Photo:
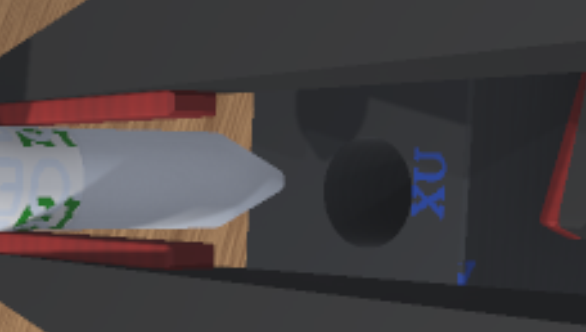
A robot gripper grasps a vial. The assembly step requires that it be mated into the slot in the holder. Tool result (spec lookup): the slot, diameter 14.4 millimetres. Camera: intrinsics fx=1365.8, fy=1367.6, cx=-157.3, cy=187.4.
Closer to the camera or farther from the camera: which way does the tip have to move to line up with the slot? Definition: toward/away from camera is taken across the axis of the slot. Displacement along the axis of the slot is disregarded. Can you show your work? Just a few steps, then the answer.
Tip at (275, 180), slot at (366, 192)
Gap along the axis ≈ 7.8 mm
Pushed straight in, it lands at (320, 180)
Its miss has a component of 46.1 px farther from the camera
Scale that way ≈ 5.91 px/mm
Offset = 46.1 / 5.91 = 7.8 mm
Final answer: closer
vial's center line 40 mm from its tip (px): (18, 178)
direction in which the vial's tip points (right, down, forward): [0.90, 0.00, 0.44]
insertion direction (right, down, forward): [0.90, 0.00, 0.44]
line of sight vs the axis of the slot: 43 deg
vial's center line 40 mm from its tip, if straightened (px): (18, 180)
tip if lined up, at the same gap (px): (321, 192)
